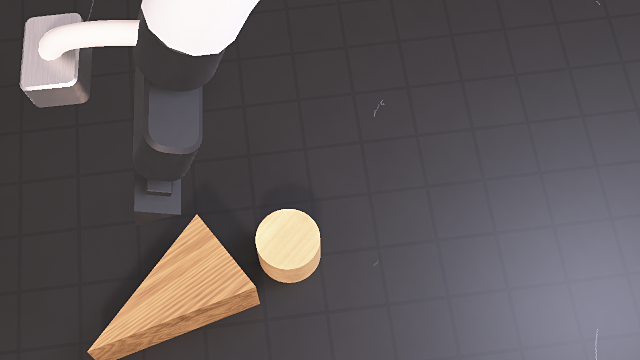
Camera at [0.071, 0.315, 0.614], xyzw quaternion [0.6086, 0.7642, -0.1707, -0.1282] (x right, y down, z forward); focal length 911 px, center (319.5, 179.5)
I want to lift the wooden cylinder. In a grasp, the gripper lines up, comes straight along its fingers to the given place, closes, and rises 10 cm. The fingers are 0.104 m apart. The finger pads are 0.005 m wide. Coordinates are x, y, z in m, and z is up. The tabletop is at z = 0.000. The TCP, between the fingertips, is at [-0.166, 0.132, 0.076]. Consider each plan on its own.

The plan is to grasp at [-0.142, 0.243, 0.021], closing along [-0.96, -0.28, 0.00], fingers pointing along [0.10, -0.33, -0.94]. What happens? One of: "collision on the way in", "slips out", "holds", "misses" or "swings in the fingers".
holds

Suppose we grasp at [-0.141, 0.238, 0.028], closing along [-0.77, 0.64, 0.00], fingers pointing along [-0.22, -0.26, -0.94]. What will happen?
A finger hits the triangular wooden block on the way in.

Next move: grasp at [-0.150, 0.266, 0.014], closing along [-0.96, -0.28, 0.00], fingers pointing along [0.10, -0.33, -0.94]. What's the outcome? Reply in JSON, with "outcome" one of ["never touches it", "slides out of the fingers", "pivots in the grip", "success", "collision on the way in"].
{"outcome": "never touches it"}
